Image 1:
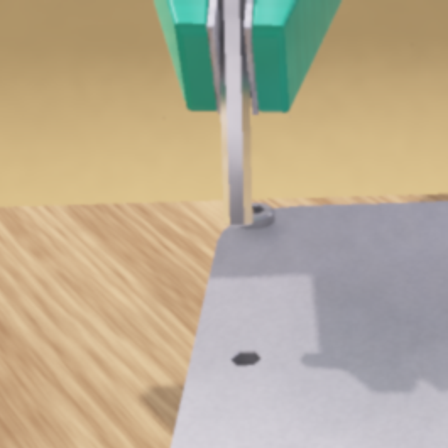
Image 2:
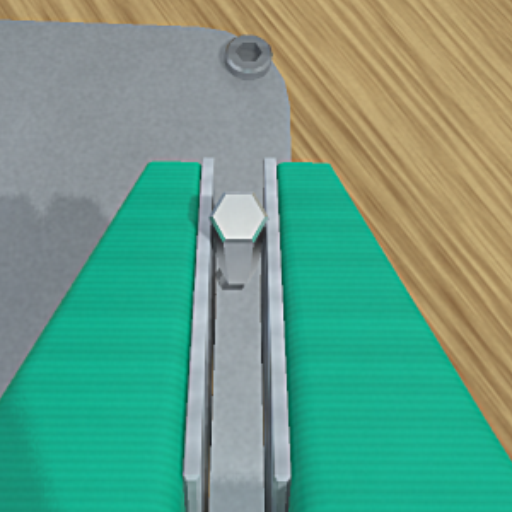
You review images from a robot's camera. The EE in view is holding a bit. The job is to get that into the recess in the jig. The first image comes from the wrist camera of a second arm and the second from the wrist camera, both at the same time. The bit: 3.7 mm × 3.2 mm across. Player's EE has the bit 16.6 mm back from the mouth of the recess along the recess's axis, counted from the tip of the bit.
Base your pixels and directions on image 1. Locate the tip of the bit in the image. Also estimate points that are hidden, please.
x=238, y=224

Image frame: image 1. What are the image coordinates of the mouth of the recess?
x=246, y=357

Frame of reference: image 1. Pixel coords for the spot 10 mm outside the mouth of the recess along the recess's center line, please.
x=238, y=291

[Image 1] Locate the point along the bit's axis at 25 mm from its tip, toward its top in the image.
x=233, y=23

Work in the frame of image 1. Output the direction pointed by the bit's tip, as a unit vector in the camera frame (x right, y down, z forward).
[-0.02, 0.96, 0.28]

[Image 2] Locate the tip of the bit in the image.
x=238, y=268

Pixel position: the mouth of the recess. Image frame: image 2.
x=232, y=274

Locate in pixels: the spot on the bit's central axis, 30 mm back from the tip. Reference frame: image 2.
x=238, y=221

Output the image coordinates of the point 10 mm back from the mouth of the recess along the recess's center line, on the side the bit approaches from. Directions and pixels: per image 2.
x=236, y=239

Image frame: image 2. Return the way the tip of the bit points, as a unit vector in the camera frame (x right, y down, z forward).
[0.00, 0.19, 0.98]

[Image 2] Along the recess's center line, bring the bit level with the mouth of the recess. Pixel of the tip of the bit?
x=231, y=323

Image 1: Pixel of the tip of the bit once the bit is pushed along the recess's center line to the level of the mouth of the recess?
x=250, y=334

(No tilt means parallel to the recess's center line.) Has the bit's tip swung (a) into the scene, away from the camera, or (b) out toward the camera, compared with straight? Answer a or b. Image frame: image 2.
a

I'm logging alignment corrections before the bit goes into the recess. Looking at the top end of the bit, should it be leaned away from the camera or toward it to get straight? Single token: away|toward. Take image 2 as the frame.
away

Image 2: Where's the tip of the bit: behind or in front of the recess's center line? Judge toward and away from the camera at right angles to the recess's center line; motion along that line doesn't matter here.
In front

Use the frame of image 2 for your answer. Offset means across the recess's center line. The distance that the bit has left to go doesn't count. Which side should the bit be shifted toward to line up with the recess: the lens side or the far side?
the far side
